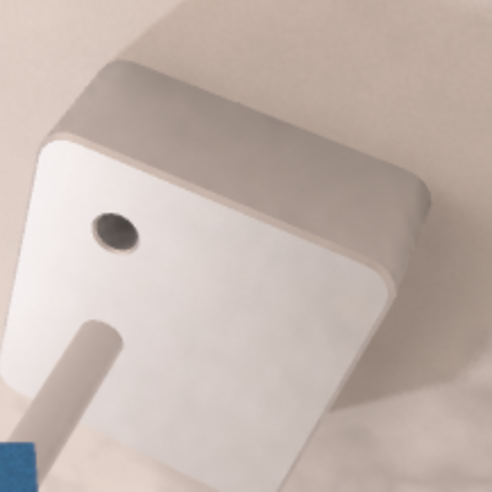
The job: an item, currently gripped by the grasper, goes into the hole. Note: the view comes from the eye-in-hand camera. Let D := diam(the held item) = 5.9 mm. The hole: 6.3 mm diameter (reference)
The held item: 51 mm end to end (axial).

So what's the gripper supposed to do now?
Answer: Shift the item 5.9 mm left and 6.5 mm away from the camera. Then slide it straight in.
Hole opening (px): x=115, y=234
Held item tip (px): x=101, y=338
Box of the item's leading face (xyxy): [79, 320, 123, 356]
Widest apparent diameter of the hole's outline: 45 px
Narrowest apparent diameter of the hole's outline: 33 px
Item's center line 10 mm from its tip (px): x=66, y=393
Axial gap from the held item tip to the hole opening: 23.4 mm
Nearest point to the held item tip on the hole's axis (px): x=43, y=340
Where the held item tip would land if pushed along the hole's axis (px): x=170, y=228
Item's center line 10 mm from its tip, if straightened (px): x=66, y=392
